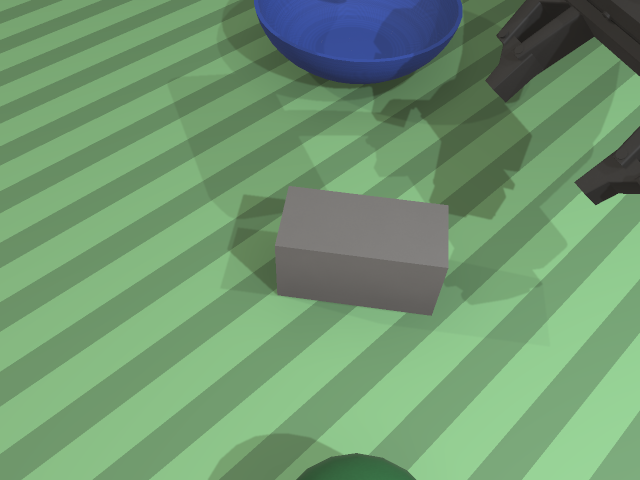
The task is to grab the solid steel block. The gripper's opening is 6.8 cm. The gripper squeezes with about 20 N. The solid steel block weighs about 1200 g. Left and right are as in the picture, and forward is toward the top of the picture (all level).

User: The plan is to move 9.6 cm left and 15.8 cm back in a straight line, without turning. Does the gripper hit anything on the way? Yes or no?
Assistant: No
